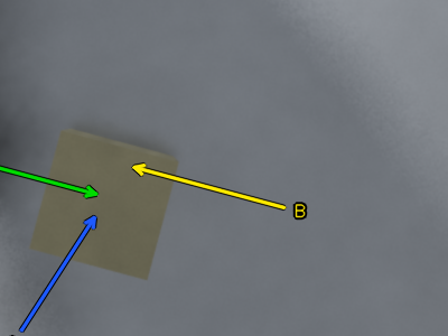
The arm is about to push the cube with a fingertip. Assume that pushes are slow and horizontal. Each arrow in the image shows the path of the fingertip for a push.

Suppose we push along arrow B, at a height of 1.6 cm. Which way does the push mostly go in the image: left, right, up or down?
left

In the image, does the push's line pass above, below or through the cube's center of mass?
Above it

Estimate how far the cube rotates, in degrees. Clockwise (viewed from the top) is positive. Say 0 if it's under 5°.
-53
